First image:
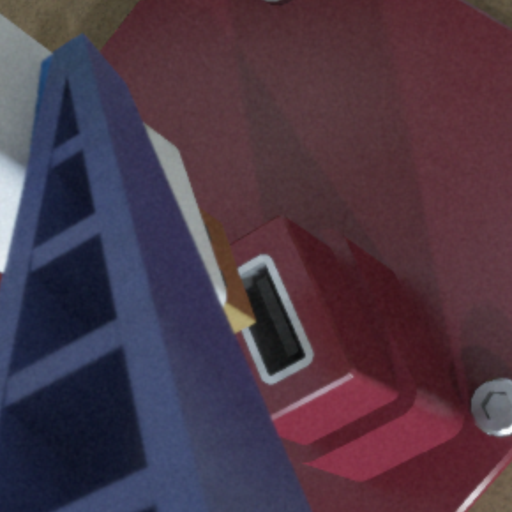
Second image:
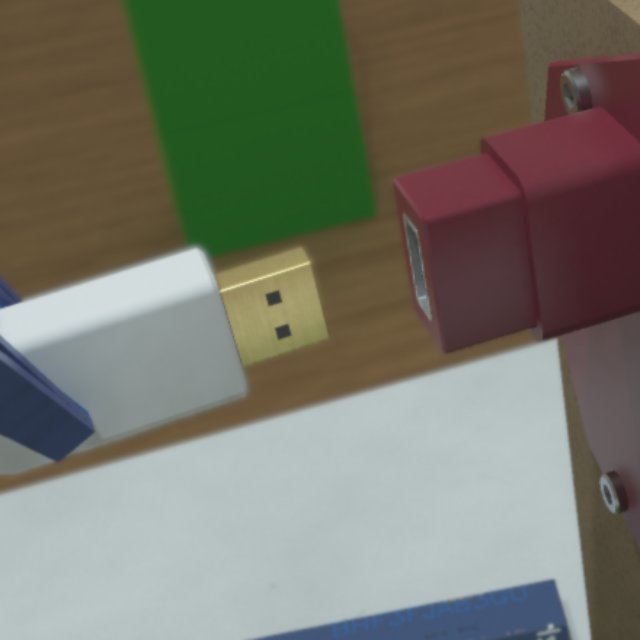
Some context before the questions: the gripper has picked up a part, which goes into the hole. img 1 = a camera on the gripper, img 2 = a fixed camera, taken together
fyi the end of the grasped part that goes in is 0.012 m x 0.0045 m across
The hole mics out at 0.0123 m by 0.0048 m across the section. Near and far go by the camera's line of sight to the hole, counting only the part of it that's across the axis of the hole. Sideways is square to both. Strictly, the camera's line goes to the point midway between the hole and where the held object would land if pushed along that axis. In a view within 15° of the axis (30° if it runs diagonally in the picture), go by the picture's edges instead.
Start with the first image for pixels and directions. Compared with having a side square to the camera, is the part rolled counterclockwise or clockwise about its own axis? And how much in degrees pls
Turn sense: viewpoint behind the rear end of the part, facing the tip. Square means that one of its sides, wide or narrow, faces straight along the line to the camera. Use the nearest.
34° clockwise
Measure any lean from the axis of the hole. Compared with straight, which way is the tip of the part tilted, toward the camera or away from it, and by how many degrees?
Toward the camera, 2°
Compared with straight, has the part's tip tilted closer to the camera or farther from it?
Closer to the camera.
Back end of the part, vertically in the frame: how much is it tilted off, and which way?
2°, up
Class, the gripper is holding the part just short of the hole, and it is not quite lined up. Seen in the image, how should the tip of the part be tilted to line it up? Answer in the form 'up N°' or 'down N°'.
up 2°
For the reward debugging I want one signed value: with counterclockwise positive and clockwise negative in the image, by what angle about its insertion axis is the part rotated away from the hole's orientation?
-3°
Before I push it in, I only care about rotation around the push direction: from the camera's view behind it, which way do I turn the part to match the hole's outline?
Counterclockwise
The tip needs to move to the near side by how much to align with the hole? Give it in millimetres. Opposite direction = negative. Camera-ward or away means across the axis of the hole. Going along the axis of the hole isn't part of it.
-0.6
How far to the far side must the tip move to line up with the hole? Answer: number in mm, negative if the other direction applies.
+0.6
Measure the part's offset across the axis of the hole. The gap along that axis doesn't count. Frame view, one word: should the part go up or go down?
down
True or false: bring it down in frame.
True
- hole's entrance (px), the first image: (266, 318)
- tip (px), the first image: (220, 280)
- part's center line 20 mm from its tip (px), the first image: (116, 215)
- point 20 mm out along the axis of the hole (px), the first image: (178, 272)
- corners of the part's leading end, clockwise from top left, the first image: (185, 241), (222, 221), (257, 322), (218, 342)
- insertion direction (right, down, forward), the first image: [0.56, 0.30, 0.77]
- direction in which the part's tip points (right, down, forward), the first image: [0.56, 0.35, 0.75]
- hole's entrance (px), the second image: (417, 267)
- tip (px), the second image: (317, 292)
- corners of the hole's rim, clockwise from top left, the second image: (405, 218), (416, 234), (429, 315), (418, 298)
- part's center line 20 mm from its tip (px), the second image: (164, 341)
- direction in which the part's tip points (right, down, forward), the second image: [0.92, -0.31, 0.24]
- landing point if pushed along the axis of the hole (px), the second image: (414, 264)
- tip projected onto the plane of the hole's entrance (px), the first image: (276, 310)
